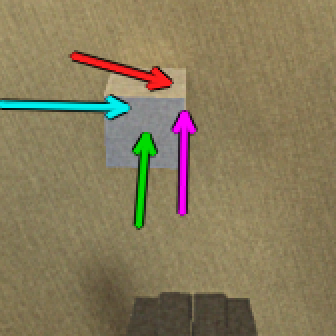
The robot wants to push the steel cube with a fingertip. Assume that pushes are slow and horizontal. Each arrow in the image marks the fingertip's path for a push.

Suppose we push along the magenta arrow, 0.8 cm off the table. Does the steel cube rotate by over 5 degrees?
Yes
